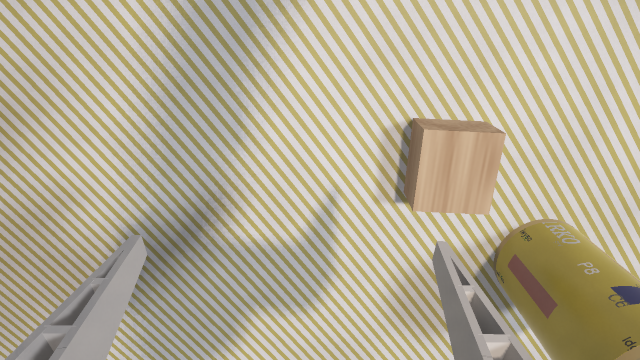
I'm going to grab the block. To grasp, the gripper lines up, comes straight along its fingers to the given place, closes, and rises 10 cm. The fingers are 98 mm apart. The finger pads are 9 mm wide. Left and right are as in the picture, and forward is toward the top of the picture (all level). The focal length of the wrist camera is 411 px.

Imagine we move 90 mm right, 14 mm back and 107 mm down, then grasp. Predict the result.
The fingers miss it, and close on air.

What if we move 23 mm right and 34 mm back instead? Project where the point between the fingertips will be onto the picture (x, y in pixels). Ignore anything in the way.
(353, 328)

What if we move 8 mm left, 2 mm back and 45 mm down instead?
(279, 198)
